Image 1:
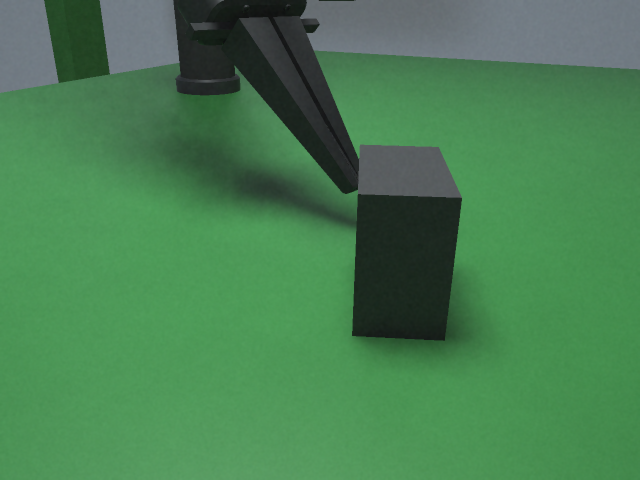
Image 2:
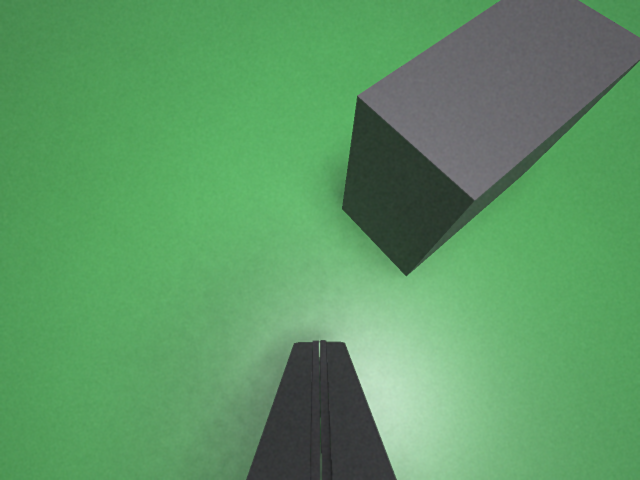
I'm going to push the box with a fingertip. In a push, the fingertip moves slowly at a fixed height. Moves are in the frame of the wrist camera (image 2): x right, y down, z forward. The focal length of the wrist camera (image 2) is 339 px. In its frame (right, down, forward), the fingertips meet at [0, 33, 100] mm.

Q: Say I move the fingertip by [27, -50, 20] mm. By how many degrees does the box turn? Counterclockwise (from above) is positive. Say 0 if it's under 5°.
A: -6

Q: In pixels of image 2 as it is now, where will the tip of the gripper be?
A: [396, 192]

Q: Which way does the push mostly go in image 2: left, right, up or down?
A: up

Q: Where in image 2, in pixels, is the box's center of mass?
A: [463, 145]

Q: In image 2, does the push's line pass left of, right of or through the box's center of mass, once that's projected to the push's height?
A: Left of it

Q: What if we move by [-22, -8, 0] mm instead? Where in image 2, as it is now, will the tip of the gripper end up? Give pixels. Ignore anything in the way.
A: [246, 326]
